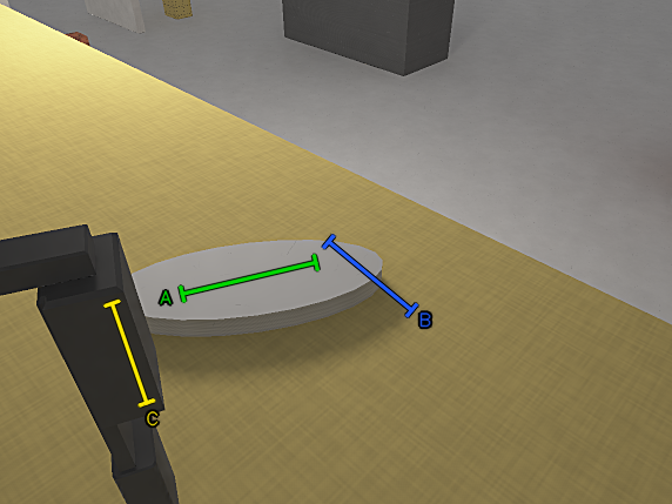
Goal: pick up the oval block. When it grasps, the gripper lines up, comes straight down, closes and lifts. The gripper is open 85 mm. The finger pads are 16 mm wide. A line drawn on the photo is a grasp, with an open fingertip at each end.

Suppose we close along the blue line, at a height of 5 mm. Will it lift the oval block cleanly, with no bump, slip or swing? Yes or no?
No
